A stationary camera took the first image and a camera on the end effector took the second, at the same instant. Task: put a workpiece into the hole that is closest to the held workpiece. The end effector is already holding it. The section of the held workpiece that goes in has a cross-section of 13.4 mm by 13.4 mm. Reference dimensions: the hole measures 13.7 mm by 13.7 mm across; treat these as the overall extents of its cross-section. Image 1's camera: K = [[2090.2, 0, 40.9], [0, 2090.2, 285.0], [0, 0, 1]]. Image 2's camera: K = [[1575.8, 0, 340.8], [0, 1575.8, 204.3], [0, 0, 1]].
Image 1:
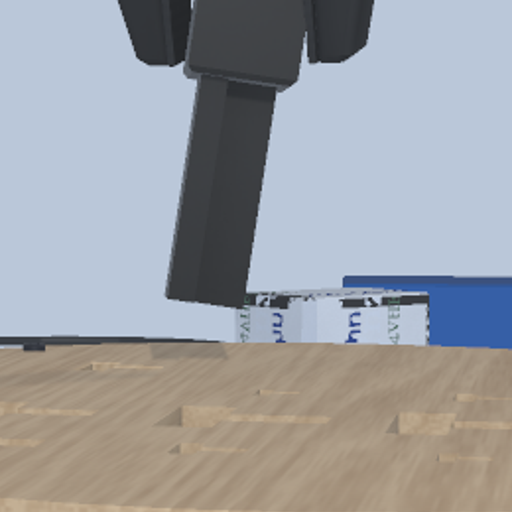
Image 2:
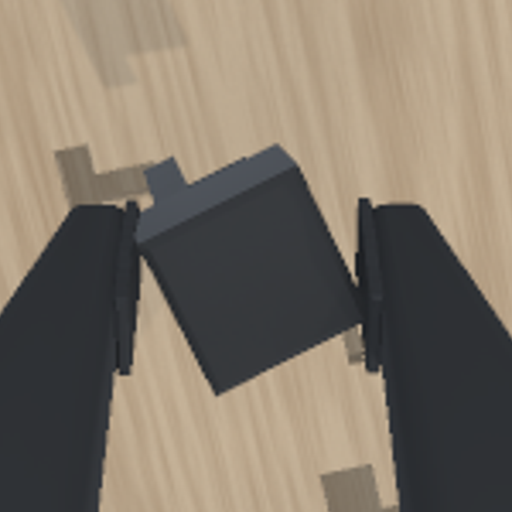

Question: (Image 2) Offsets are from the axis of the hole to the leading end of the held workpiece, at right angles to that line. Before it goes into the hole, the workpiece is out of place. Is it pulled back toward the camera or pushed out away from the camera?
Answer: Pulled back
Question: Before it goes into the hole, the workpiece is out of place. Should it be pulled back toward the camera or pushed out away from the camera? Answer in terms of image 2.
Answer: Pushed out
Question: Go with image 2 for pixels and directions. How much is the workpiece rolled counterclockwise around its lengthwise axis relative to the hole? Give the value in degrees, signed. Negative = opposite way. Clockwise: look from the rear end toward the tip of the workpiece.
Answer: 13
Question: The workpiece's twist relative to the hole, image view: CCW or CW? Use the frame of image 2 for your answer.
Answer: CCW
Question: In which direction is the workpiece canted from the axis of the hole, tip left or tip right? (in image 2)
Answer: left
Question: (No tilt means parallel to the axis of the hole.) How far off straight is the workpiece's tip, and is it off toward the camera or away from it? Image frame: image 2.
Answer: 7°, away from the camera
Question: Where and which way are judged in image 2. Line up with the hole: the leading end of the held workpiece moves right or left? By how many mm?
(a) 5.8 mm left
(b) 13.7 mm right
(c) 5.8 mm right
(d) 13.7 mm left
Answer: d
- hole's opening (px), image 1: (121, 366)
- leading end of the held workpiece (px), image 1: (204, 303)
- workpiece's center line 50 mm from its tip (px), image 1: (247, 17)
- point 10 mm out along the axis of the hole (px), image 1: (121, 310)
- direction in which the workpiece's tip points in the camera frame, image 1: [-0.15, 0.99, 0.03]
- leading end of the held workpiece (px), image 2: (207, 191)
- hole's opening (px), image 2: (110, 186)
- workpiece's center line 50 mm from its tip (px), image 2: (250, 270)
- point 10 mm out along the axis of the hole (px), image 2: (104, 205)
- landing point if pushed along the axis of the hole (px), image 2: (209, 170)
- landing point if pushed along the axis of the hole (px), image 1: (203, 369)
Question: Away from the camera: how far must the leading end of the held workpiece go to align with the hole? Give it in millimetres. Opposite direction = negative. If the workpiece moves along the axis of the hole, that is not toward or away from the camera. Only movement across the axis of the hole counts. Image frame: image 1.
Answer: 3.5
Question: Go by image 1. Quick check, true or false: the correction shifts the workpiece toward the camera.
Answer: False
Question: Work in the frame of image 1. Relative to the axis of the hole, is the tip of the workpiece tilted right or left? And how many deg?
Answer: left, 8 deg
